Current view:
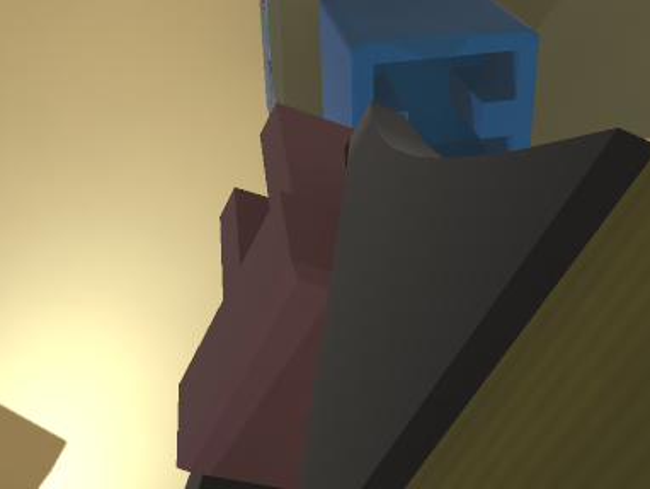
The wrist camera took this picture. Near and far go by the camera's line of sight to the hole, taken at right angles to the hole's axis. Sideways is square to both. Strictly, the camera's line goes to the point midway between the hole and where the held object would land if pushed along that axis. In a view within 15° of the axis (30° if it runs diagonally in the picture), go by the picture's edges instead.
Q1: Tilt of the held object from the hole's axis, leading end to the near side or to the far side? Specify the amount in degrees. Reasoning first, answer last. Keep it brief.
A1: If it were straight, the held object would be seen about 31° from end-on
It's seen about 36° from end-on
Its back end leans 36 - 31 = 5° to the far side, so its leading end points to the near side
Answer: 5° to the near side
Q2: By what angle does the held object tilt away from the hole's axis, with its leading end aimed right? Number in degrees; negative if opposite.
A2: 4
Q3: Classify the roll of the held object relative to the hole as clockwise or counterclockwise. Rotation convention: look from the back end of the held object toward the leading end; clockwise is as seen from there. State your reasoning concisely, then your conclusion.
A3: Across its leading end, its midline runs from [246, 161] to [373, 201]
Matched to the hole, that would run from [241, 188] to [381, 175]
So it's rolled about 27° clockwise
Answer: Clockwise
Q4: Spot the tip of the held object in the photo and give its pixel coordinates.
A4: [312, 181]
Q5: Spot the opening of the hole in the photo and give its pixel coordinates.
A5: [445, 125]
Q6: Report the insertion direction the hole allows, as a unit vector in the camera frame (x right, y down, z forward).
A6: [-0.16, -0.38, 0.91]
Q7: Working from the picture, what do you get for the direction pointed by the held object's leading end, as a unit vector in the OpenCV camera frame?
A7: [-0.13, -0.46, 0.88]
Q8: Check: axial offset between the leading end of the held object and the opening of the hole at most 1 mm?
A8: No
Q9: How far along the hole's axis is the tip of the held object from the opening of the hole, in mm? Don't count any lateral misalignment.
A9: 9.6 mm
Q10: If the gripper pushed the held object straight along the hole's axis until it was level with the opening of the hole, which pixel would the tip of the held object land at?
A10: [302, 151]
